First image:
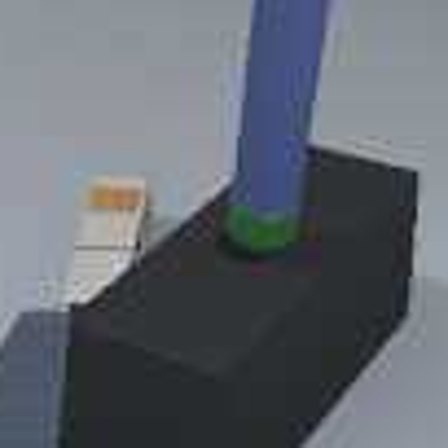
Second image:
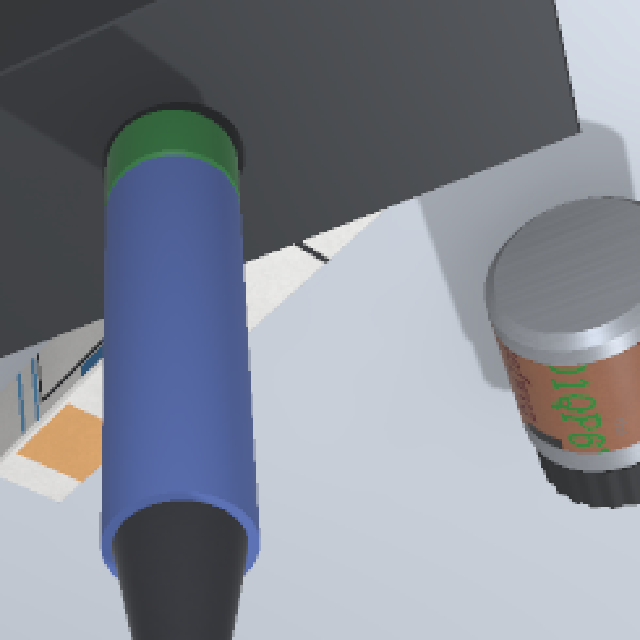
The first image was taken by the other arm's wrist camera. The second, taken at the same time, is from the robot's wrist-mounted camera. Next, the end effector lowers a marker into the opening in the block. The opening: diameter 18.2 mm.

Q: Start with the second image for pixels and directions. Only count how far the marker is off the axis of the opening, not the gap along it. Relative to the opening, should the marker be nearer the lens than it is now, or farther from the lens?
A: Farther
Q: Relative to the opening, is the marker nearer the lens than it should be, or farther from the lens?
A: Nearer
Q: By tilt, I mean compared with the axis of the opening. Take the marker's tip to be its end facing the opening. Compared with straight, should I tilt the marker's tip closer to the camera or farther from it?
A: Closer to the camera.
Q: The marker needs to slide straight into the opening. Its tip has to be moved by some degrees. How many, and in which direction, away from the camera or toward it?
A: 5 degrees, toward the camera.
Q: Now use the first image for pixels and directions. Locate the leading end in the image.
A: (260, 234)
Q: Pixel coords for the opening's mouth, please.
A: (250, 243)
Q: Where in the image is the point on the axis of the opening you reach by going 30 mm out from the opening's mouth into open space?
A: (249, 130)
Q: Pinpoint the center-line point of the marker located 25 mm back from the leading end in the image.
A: (273, 140)
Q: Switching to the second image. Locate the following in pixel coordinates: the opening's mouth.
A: (173, 164)
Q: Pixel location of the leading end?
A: (172, 163)
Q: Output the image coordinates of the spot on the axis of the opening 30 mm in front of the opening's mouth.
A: (200, 340)
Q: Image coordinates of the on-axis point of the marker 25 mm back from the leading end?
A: (175, 300)
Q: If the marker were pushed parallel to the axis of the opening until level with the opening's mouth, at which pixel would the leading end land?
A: (168, 142)
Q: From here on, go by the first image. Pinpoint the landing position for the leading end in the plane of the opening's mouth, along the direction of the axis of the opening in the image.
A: (260, 247)
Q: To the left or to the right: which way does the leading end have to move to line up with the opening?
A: Left
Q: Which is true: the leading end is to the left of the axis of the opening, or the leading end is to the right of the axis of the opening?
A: Right
